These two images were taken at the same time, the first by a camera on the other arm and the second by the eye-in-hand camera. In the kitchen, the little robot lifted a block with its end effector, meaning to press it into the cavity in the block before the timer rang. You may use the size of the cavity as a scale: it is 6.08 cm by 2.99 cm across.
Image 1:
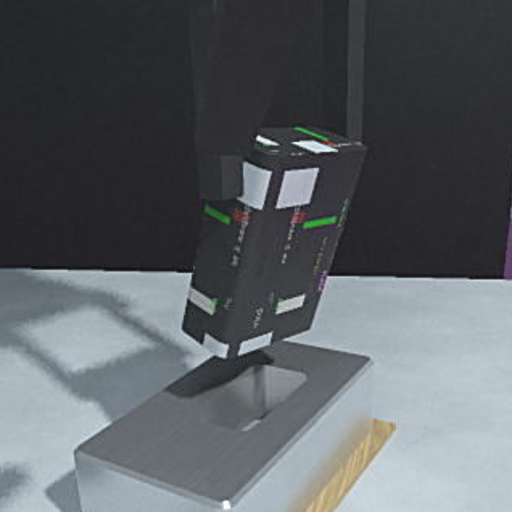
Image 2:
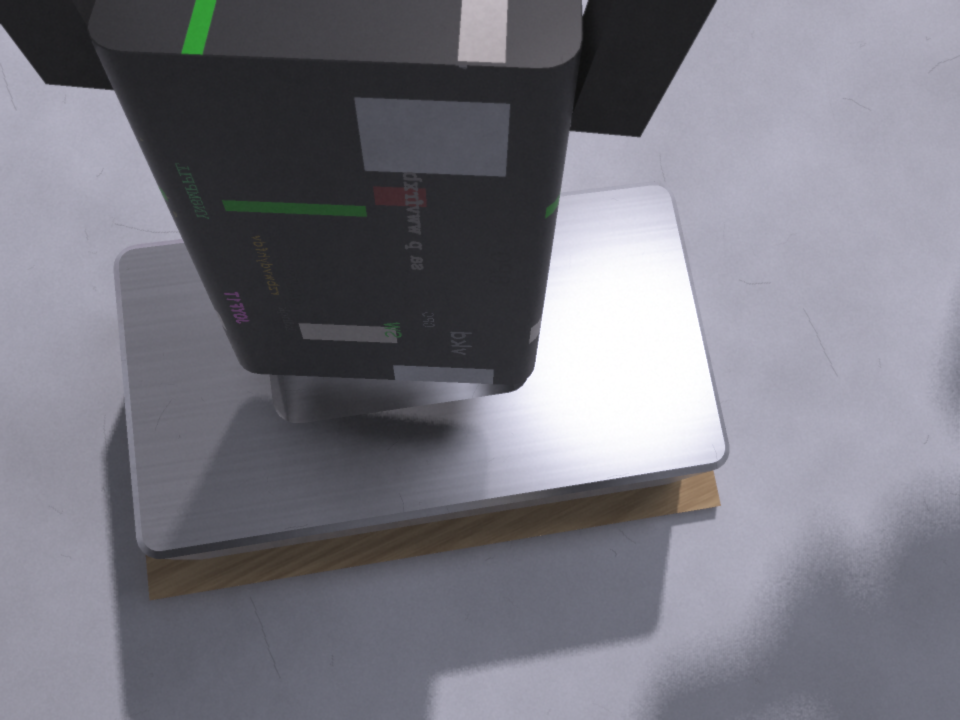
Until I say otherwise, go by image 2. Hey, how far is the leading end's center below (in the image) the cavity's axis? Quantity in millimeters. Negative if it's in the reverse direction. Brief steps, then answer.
Leading end at x=390, y=317, cavity at x=397, y=346
Gap along the axis ≈ 31.3 mm
Pushed straight in, it lands at x=392, y=352
Its miss has a component of 6.5 px toward the bottom of the picture
Scale that way ≈ 4.11 px/mm
Offset = 6.5 / 4.11 = 1.6 mm
Final answer: 1.6

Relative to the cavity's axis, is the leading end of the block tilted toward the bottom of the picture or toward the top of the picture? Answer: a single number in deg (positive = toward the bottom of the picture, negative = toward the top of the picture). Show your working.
Leading end at x=390, y=317
50 mm back along its center line: x=367, y=149
If it were straight, that would be at x=385, y=229
The difference has a component of 84.2 px toward the top of the picture
At about 6.15 px/mm, that's 84.2 / 6.15 = 13.7 mm
Its tail end leans asin(13.7 / 50) = 16° that way, so its leading end points toward the bottom of the picture
Final answer: 16

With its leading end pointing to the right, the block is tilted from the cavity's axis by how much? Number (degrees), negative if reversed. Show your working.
Leading end at x=390, y=317
50 mm back along its center line: x=367, y=149
If it were straight, that would be at x=385, y=229
The difference has a component of 21.1 px to the left
At about 6.62 px/mm, that's 21.1 / 6.62 = 3.2 mm
Its tail end leans asin(3.2 / 50) = 4° that way, so its leading end points to the right
Final answer: 4

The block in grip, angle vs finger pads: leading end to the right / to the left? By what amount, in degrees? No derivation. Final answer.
right, 5 degrees

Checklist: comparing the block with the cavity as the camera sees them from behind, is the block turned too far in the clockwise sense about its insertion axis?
Yes

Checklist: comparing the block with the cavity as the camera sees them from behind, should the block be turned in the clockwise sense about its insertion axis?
No
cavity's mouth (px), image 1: x=251, y=394
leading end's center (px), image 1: x=248, y=327
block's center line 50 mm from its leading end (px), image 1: x=276, y=218
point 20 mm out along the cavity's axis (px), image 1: x=250, y=353
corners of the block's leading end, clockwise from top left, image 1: x=176, y=326, x=269, y=299, x=315, y=328, x=223, y=361
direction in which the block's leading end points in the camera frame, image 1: [-0.17, 0.85, 0.49]
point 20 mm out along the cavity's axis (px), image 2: x=397, y=324
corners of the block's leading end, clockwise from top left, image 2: x=255, y=254, x=536, y=265, x=535, y=386, x=232, y=373
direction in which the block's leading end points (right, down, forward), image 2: [-0.02, 0.47, 0.88]
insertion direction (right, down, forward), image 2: [-0.08, 0.21, 0.97]
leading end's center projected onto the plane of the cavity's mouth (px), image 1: x=250, y=392

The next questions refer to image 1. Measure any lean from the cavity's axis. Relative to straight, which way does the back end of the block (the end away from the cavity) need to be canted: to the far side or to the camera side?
Far side

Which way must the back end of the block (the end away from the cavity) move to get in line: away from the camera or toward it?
Away from the camera

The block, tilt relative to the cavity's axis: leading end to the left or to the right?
left

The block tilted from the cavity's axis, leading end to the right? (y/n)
no
